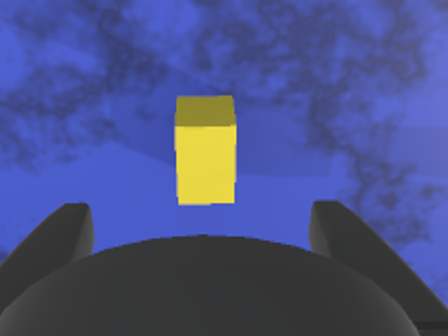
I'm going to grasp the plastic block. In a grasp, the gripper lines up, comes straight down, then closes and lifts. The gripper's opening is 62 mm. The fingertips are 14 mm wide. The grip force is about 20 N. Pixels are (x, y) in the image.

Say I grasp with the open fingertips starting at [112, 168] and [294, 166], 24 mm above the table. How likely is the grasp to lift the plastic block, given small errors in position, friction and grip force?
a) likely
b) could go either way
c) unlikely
b
